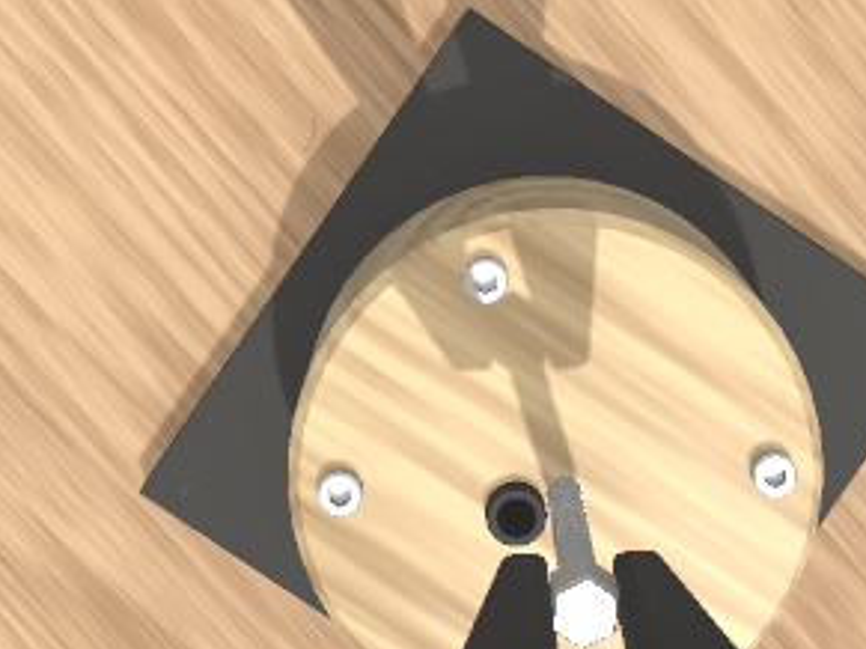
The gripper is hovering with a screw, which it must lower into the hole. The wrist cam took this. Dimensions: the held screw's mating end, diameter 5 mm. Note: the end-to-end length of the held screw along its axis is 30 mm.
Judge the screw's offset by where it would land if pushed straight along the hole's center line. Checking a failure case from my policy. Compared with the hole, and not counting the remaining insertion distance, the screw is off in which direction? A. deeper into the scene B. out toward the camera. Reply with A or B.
B
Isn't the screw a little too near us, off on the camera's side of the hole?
Yes
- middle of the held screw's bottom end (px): (563, 492)
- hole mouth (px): (516, 518)
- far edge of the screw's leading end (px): (566, 509)
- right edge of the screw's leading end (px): (581, 490)
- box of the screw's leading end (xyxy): [546, 475, 581, 509]
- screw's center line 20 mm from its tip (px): (577, 567)
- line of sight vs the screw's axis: 25.5°
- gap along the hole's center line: 0.1 mm
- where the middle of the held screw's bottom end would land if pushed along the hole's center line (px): (563, 492)
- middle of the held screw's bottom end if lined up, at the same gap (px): (516, 518)
